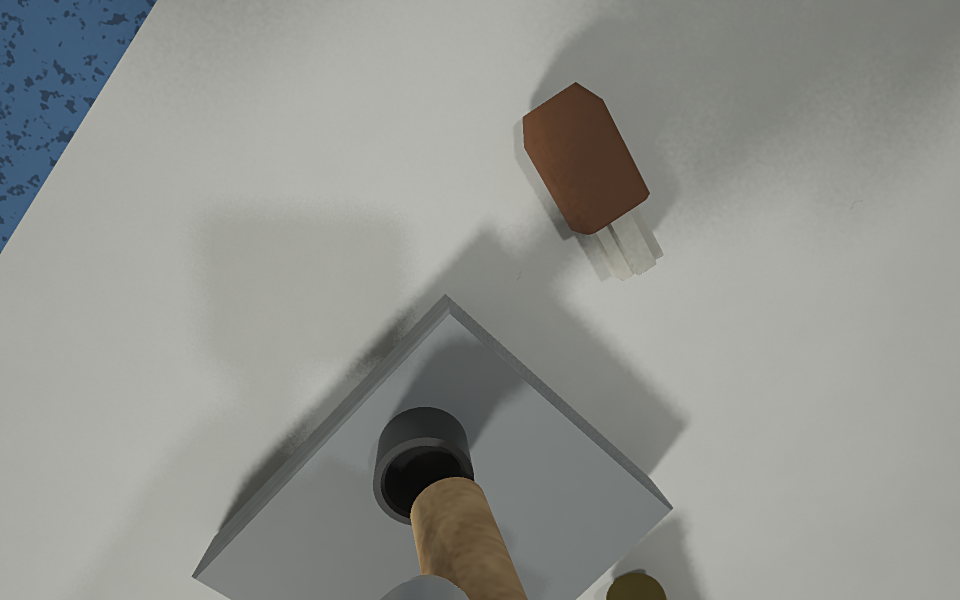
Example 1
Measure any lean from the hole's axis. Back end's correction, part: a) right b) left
b

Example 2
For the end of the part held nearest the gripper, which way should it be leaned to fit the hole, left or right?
left

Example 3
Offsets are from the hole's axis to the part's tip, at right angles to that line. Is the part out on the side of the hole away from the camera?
Yes

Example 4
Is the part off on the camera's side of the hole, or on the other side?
the other side

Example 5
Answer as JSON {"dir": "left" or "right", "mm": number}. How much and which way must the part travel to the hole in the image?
{"dir": "left", "mm": 4.4}

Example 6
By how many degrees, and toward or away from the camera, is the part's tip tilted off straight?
5 degrees, toward the camera.

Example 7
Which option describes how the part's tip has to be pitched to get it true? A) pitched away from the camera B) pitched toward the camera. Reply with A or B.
A
